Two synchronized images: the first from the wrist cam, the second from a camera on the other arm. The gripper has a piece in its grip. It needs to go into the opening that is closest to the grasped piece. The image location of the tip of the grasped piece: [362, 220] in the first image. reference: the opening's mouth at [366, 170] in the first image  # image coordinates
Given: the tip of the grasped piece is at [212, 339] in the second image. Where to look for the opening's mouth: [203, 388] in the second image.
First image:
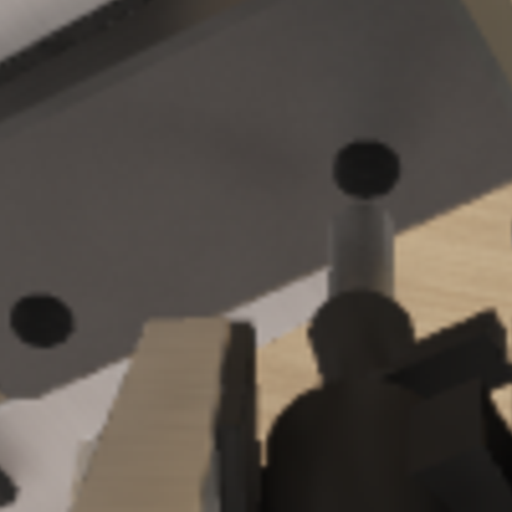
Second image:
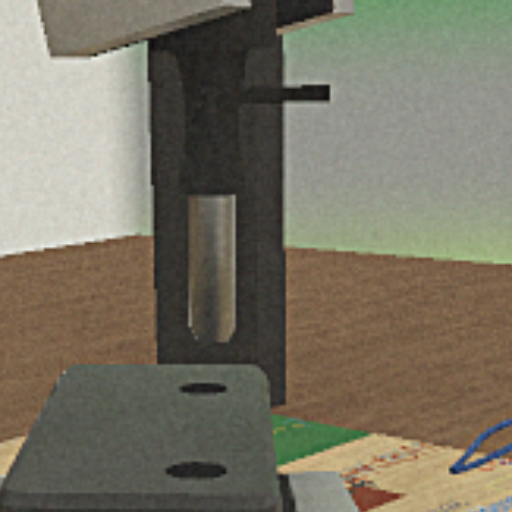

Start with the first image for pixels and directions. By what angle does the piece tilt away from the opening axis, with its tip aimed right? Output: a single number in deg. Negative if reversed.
0
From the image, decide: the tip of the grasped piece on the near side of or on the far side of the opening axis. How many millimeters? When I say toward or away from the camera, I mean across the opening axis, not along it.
1.3 mm to the far side
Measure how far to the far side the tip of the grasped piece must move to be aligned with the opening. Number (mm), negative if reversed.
-1.3
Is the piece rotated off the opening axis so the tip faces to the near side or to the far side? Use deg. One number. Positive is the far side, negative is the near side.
0
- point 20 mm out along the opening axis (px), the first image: [364, 307]
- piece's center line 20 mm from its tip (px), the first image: [360, 367]
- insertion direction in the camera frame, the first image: [0.04, -0.54, 0.84]
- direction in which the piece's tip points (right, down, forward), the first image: [0.04, -0.54, 0.84]
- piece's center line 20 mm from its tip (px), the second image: [212, 153]
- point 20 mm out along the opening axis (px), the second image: [202, 206]
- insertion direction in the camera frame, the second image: [0.02, 0.97, 0.24]
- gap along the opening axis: 5.7 mm
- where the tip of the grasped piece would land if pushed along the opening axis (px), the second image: [212, 390]
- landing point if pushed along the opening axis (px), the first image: [363, 184]
